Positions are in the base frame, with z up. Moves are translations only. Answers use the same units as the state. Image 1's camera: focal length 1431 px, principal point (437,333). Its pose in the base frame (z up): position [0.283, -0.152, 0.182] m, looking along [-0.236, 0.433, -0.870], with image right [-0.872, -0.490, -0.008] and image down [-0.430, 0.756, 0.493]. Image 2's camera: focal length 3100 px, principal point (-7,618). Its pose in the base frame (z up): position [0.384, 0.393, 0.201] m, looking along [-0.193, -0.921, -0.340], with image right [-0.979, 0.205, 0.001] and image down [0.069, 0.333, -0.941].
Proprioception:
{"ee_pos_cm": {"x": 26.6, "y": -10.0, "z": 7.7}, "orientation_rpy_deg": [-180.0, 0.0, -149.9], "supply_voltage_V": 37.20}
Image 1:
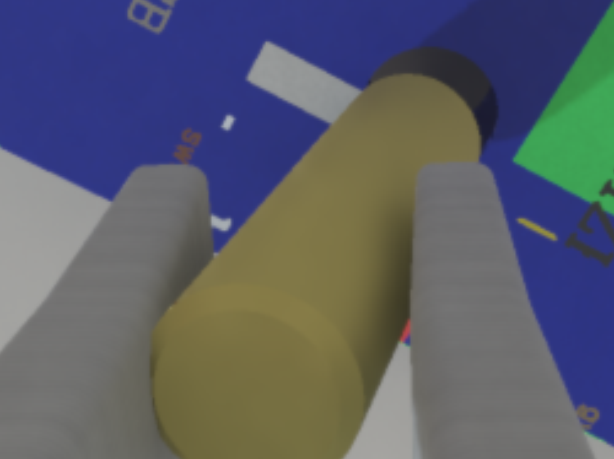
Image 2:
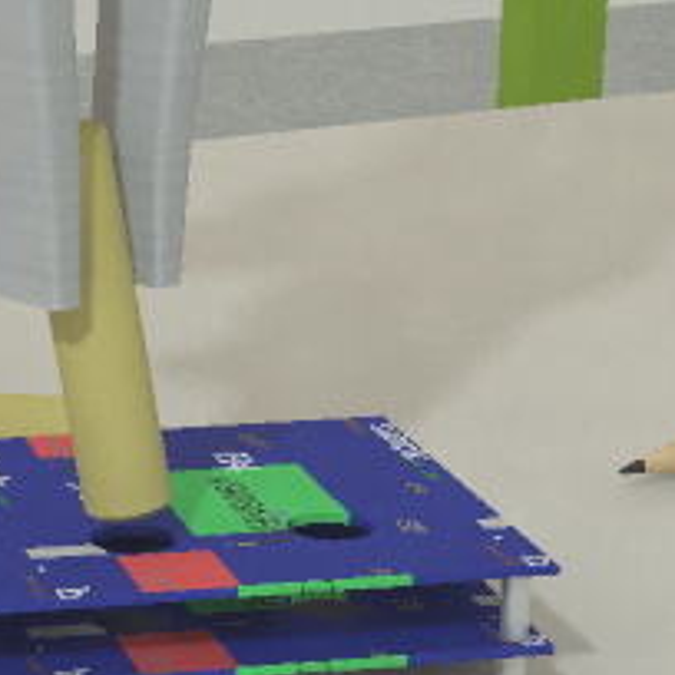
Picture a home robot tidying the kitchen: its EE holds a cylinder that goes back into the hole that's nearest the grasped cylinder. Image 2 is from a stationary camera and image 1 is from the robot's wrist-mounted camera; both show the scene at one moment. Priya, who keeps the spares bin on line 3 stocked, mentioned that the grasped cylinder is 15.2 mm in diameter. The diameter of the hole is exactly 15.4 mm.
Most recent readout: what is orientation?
[-180.0, 0.0, -149.9]
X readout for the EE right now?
26.6 cm
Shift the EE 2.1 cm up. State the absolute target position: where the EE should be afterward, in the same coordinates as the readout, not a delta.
{"x": 26.6, "y": -10.0, "z": 9.8}
